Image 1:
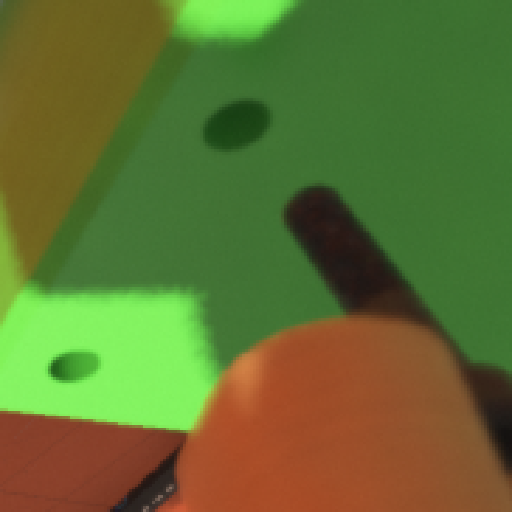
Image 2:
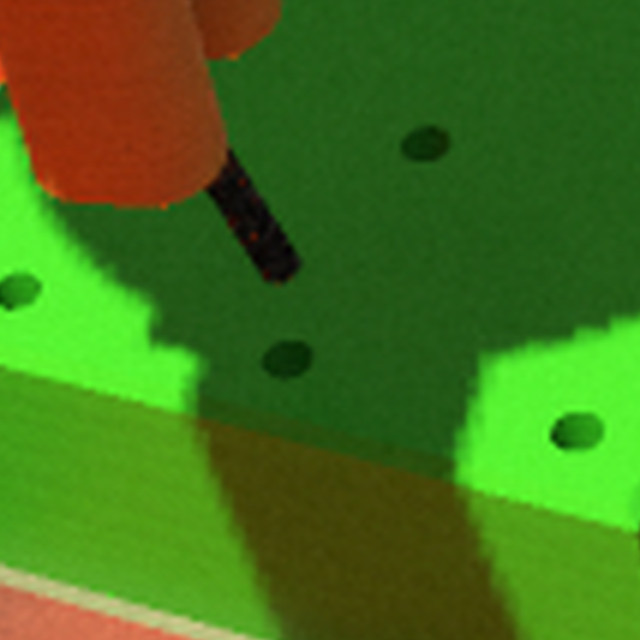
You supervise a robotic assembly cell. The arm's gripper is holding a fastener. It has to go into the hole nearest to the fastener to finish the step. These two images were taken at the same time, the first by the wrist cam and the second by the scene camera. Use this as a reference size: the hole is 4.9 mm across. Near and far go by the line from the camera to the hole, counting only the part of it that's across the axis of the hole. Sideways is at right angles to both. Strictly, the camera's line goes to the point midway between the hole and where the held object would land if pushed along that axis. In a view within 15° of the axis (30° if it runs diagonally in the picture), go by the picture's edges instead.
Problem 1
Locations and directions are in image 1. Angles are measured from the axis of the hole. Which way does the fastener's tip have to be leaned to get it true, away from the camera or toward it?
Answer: Toward
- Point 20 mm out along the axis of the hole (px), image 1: (313, 339)
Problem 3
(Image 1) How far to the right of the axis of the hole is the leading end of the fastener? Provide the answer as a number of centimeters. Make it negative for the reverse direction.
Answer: 0.26
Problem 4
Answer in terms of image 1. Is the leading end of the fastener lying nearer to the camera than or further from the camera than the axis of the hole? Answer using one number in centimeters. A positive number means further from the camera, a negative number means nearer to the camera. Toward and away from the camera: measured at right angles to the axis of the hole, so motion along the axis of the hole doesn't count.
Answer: 0.20
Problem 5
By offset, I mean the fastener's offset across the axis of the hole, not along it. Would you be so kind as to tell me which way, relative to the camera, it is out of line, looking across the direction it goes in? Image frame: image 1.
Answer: Away from the camera
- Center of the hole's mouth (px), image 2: (287, 359)
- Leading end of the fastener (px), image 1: (310, 208)
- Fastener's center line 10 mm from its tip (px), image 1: (368, 287)
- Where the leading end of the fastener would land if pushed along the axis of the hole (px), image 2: (300, 333)
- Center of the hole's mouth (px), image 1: (236, 126)
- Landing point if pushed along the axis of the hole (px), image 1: (279, 129)
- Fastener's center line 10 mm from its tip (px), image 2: (233, 193)
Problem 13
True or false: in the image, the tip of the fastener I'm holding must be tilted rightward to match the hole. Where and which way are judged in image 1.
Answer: True
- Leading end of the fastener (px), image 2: (283, 270)
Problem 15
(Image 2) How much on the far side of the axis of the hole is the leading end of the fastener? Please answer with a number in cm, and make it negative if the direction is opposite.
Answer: 0.28
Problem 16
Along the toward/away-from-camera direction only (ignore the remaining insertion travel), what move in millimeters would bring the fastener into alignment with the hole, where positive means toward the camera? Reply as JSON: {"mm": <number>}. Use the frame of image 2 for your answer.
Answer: {"mm": 2.8}
